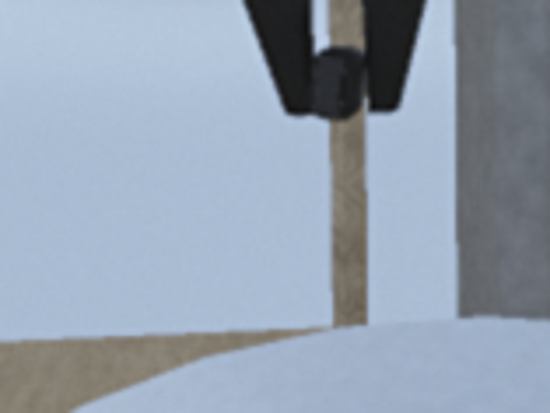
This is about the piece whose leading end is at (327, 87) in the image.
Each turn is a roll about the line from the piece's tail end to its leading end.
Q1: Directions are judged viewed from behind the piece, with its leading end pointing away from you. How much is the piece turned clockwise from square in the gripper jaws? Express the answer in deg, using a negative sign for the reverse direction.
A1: -8
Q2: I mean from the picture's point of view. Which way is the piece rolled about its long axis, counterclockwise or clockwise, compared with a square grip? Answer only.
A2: clockwise
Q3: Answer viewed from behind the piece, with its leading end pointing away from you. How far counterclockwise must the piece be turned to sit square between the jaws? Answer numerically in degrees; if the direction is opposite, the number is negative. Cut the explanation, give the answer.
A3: -8
